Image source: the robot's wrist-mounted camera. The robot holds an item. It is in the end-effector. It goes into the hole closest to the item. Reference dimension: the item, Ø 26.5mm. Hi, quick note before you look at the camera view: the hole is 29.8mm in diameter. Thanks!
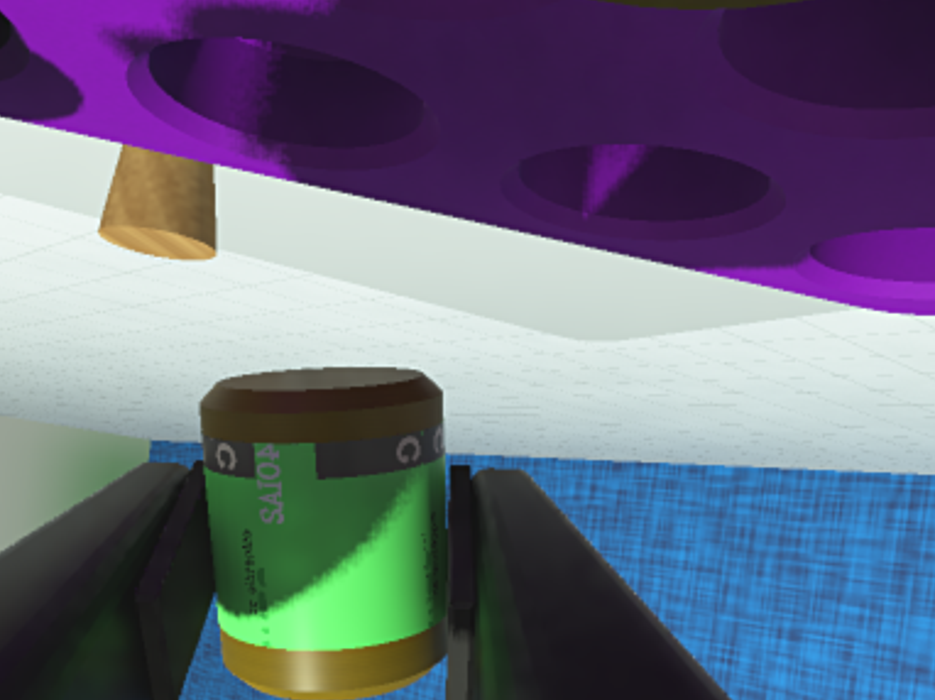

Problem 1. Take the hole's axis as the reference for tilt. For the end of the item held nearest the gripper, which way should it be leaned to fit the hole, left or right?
left

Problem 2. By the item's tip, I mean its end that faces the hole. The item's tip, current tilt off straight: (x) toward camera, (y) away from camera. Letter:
x

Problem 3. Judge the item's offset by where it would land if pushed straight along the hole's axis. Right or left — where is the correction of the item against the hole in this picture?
Left
